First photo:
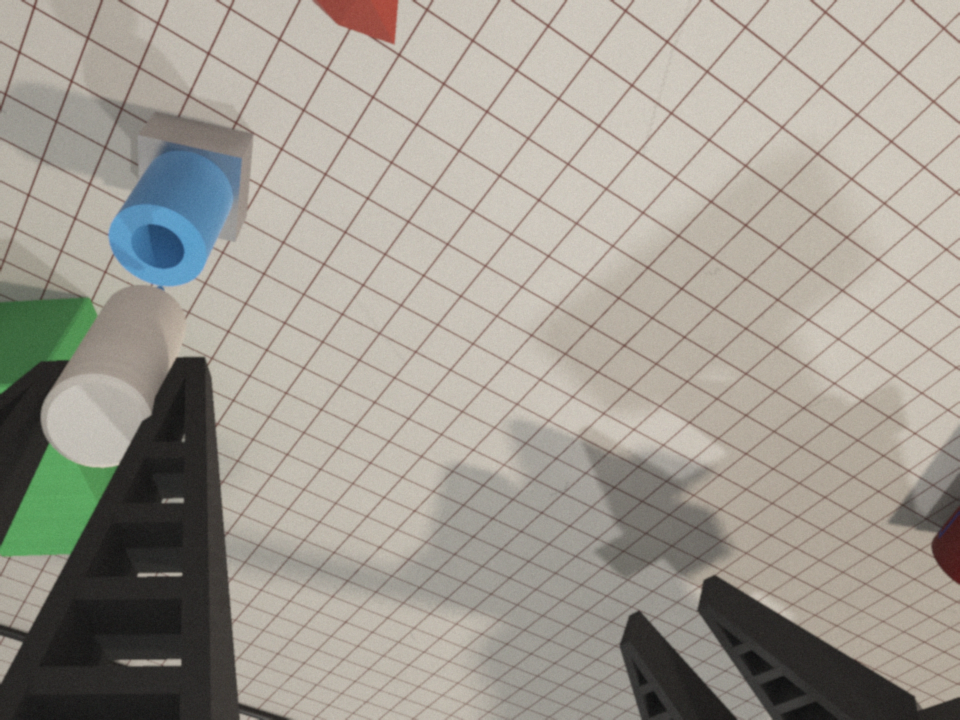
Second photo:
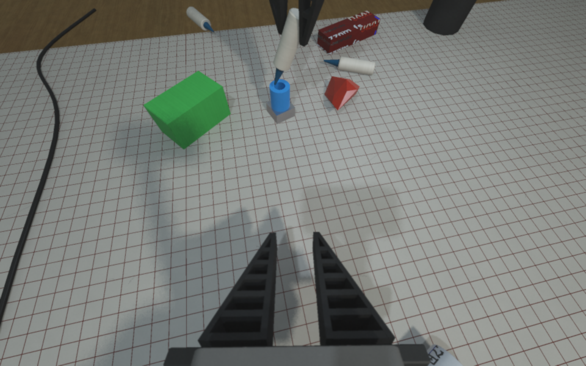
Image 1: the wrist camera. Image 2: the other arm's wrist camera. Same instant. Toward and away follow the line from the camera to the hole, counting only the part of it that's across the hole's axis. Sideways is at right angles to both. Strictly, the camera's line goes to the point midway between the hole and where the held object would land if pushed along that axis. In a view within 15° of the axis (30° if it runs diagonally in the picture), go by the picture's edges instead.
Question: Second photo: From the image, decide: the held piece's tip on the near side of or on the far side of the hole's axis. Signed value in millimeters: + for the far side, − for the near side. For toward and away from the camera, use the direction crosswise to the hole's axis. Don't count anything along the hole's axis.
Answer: -5.0
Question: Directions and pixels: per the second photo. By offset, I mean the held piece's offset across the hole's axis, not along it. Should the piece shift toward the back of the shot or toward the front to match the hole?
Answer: Toward the back
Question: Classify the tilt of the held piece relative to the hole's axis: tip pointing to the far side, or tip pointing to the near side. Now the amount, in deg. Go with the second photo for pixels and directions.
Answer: near side, 3°
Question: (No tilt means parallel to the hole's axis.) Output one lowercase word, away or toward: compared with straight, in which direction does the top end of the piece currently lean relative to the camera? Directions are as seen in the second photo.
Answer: away
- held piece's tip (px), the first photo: (160, 289)
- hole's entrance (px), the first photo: (157, 246)
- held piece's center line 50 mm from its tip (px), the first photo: (112, 390)
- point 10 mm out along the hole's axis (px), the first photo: (142, 273)
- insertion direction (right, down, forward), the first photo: [0.02, -0.64, 0.77]
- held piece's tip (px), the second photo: (274, 84)
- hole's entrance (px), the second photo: (279, 85)
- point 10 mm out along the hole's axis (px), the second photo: (279, 76)
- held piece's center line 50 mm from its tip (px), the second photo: (293, 30)
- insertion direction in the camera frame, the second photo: [-0.01, 0.48, 0.88]
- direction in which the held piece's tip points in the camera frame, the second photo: [-0.35, 0.51, 0.79]
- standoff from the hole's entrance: 5.9 mm
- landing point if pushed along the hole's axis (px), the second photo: (275, 89)
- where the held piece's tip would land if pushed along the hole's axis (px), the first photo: (168, 273)
